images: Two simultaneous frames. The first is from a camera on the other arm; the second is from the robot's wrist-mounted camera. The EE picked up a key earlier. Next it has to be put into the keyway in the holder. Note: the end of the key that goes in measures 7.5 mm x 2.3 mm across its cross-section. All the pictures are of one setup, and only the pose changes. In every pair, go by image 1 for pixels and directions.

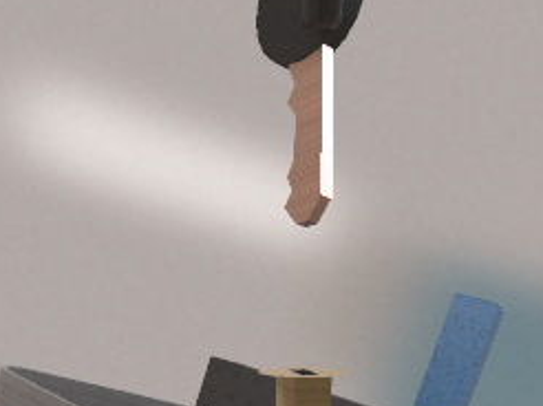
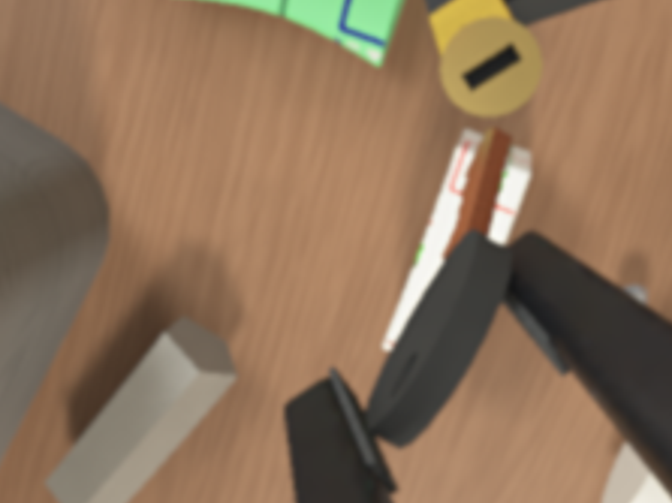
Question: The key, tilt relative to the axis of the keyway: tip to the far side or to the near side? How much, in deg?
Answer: near side, 16°

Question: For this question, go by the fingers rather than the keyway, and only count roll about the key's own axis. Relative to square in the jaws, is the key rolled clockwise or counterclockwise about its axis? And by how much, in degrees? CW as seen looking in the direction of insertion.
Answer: counterclockwise, 30°

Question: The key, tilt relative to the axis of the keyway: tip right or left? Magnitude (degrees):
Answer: right, 1°

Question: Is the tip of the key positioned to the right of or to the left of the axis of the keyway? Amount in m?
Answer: 0.000 m

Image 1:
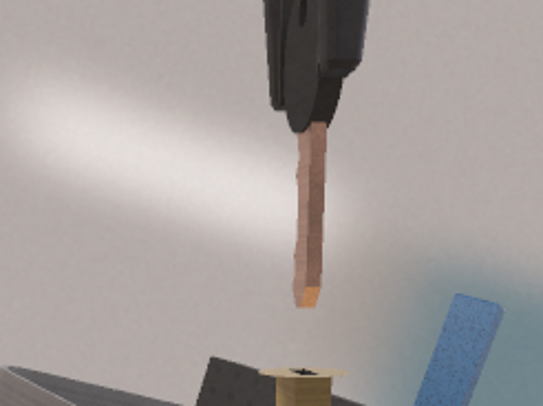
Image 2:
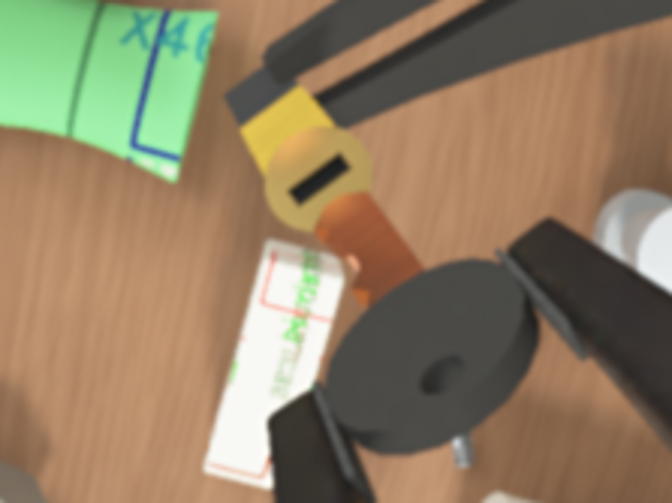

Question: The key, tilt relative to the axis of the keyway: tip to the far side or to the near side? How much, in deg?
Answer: 0°

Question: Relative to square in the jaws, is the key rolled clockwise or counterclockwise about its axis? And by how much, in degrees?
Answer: 0°

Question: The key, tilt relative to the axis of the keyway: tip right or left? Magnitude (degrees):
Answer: 0°

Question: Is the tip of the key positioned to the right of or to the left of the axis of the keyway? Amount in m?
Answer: 0.000 m

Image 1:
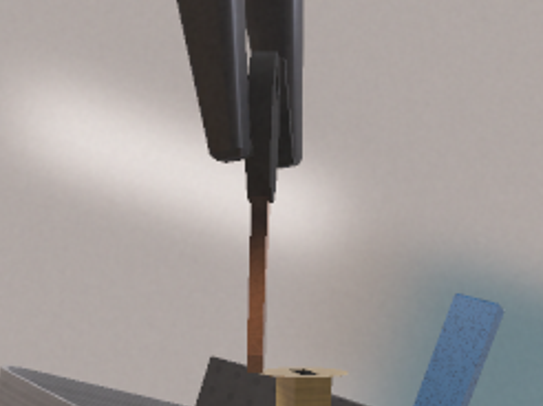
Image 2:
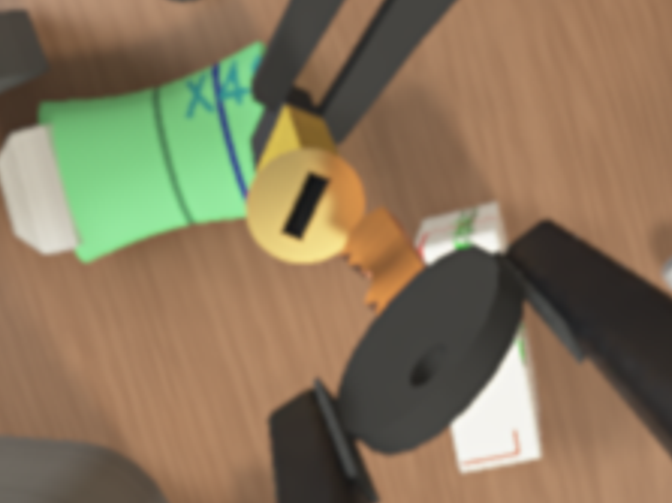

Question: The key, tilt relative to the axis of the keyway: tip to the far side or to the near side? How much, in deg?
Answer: far side, 3°

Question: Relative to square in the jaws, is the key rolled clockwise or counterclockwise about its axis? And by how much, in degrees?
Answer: counterclockwise, 14°

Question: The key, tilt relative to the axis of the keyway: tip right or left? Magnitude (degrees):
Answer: left, 1°

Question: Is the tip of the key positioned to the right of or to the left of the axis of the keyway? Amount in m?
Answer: left, 0.007 m

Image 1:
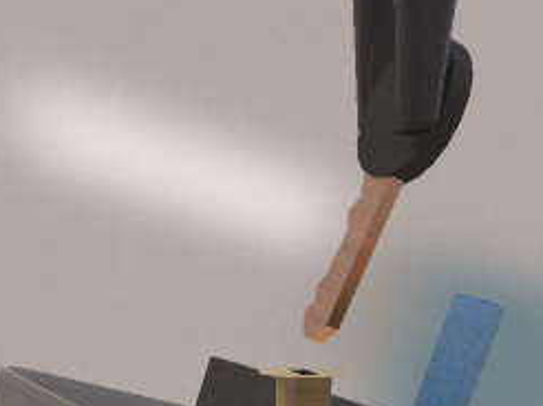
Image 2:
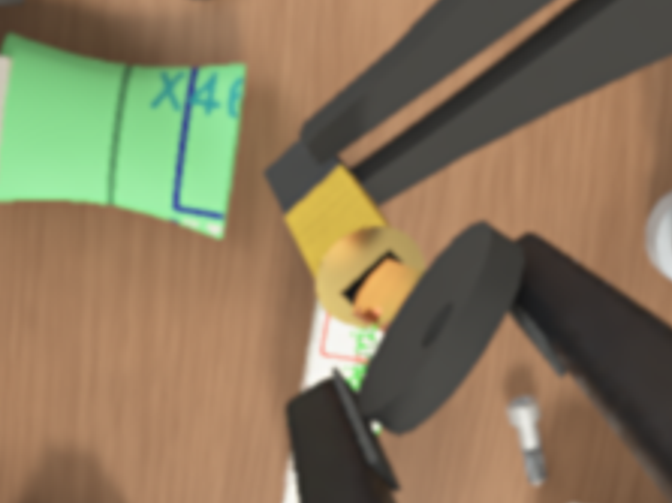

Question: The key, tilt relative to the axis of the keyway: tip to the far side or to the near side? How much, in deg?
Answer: far side, 4°

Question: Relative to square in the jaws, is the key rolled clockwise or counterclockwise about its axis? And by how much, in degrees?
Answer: counterclockwise, 21°

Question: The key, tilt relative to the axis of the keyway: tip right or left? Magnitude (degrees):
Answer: left, 22°

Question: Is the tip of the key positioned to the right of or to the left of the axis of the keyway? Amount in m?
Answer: right, 0.001 m
